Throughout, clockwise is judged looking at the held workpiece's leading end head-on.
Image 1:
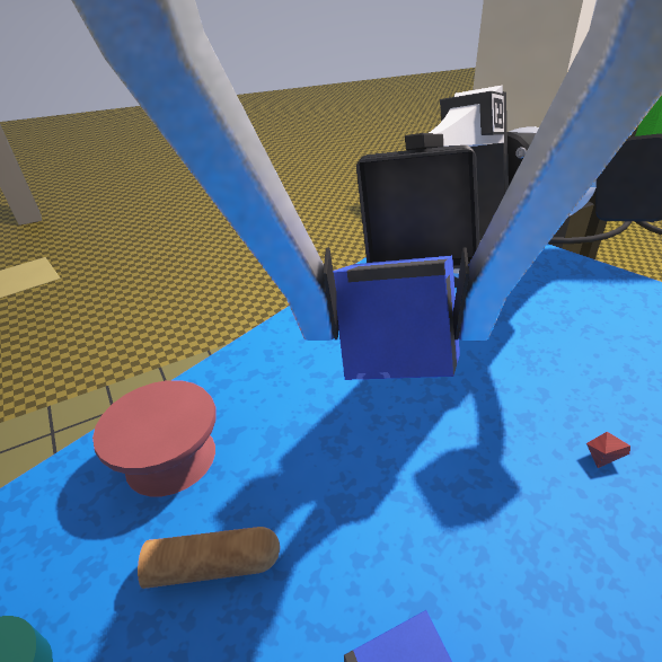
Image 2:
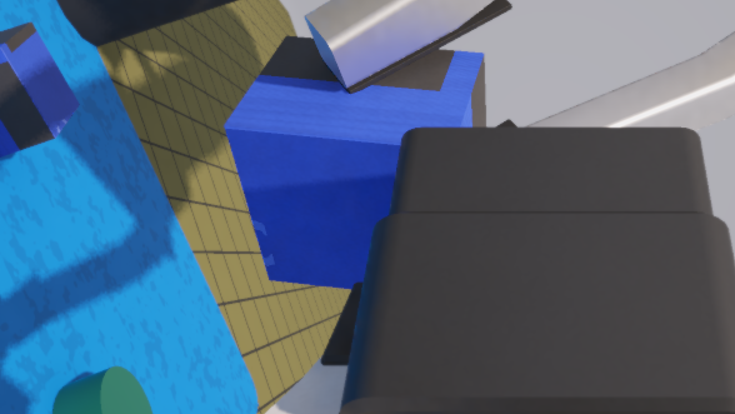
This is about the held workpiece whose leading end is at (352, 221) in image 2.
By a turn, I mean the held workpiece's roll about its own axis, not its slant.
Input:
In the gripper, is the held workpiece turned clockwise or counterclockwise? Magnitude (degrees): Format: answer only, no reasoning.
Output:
clockwise, 6°

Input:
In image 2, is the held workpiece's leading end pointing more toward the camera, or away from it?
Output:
toward
